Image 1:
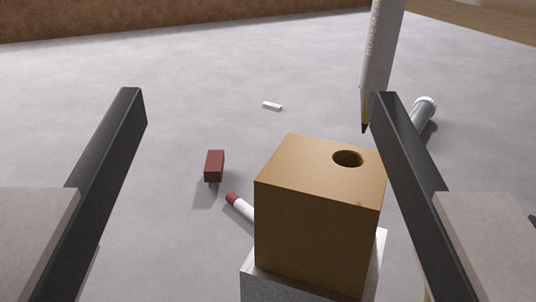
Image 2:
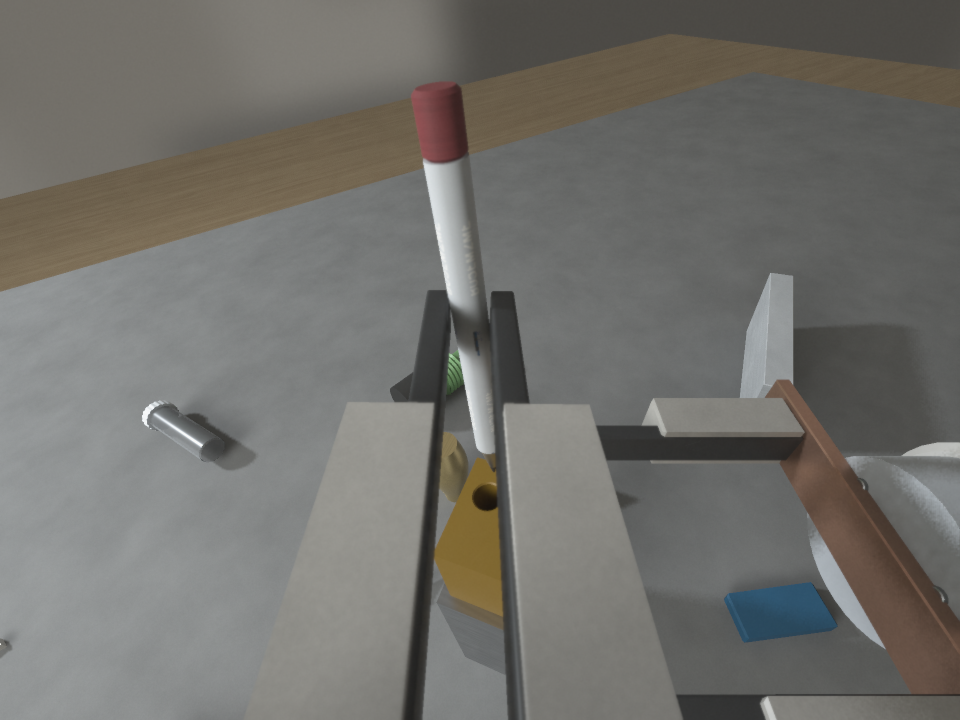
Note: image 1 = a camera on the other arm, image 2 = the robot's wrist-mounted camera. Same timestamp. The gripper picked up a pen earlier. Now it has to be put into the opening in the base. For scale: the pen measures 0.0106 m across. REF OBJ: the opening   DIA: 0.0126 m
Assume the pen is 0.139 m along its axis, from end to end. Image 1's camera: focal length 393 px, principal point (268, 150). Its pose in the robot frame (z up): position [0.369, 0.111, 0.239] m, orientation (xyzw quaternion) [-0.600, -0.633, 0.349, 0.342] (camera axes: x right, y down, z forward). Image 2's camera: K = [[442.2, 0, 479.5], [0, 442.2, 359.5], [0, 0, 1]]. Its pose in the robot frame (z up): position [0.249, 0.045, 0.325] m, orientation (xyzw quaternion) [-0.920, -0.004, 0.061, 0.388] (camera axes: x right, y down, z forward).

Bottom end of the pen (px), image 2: (493, 471)
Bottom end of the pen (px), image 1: (363, 133)
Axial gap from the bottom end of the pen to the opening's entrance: 14 mm
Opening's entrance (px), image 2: (487, 496)
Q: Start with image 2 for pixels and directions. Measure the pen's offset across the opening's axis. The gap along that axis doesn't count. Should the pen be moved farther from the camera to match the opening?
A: No
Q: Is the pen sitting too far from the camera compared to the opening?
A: Yes
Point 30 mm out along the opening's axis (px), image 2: (480, 457)
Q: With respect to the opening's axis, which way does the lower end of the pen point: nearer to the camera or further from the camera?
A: Nearer
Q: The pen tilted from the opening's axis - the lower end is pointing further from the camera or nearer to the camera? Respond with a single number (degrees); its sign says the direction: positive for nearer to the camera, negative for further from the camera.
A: 2
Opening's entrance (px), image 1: (348, 158)
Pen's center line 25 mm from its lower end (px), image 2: (488, 433)
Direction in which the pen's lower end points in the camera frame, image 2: [0.11, 0.74, 0.67]
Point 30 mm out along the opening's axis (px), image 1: (357, 92)
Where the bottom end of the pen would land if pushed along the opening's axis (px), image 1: (358, 163)
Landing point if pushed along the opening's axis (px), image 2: (496, 488)
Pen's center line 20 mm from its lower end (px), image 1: (372, 85)
